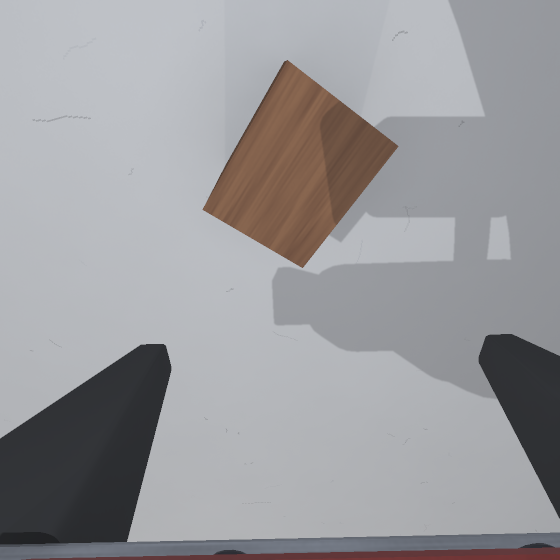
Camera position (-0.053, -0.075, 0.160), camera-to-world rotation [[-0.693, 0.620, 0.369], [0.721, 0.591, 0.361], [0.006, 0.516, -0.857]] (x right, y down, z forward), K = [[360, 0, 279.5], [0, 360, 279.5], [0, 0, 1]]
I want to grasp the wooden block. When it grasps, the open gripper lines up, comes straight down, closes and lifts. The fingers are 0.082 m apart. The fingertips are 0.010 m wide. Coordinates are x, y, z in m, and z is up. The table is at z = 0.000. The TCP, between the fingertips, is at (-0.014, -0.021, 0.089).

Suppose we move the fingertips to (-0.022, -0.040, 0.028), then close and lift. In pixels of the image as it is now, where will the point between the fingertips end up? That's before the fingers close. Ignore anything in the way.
(288, 204)

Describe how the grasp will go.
It's held firmly, and lifts cleanly.

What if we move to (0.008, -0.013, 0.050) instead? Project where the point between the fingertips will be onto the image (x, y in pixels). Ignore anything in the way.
(285, 324)

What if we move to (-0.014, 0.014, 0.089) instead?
(404, 413)
